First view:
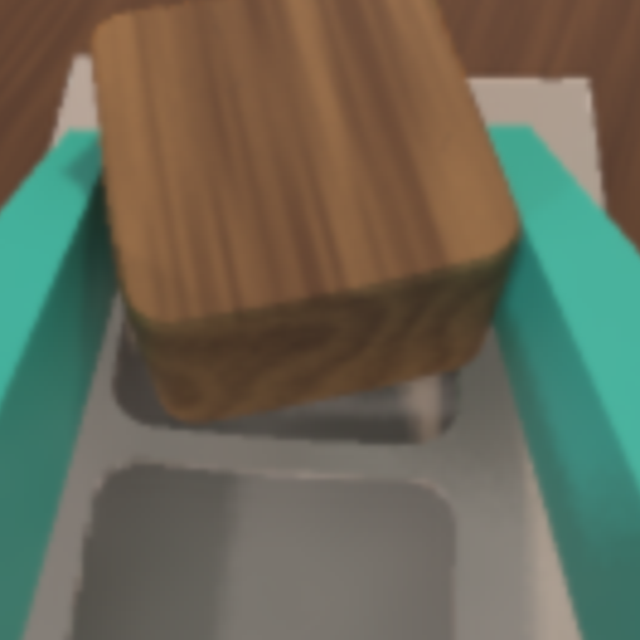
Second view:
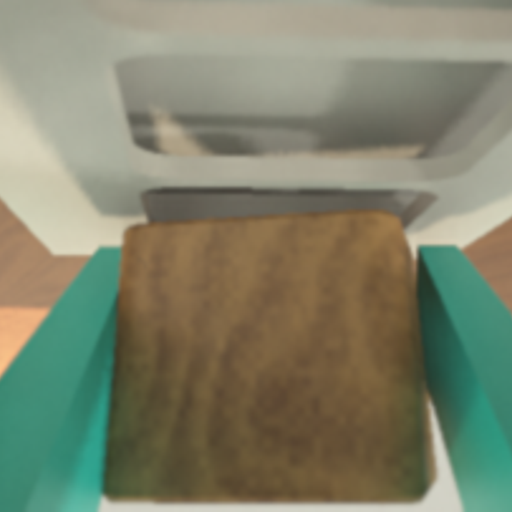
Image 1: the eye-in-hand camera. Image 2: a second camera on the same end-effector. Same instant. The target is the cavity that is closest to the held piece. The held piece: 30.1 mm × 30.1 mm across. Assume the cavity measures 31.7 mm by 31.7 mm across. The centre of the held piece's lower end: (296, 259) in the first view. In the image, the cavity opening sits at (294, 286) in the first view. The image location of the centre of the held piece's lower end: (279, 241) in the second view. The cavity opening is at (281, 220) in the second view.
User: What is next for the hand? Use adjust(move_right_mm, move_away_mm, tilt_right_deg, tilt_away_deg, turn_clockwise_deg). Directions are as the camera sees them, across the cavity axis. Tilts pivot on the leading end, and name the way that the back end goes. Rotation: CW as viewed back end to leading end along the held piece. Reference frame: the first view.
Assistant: adjust(-0.2, -2.1, 1, 0, 16)
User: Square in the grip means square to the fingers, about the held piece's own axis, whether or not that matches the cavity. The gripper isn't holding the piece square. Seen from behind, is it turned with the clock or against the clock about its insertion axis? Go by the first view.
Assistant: It's turned against the clock.
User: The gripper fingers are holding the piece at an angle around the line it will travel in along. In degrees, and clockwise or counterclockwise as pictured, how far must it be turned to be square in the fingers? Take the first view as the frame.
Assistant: 12 degrees, clockwise
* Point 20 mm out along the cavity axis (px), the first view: (293, 187)
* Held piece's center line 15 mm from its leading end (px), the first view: (293, 184)
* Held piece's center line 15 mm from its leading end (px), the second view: (282, 388)
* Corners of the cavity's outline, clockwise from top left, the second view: (136, 185), (447, 189), (387, 245), (153, 243)
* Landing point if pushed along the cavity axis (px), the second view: (279, 223)
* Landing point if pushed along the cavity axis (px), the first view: (296, 267)
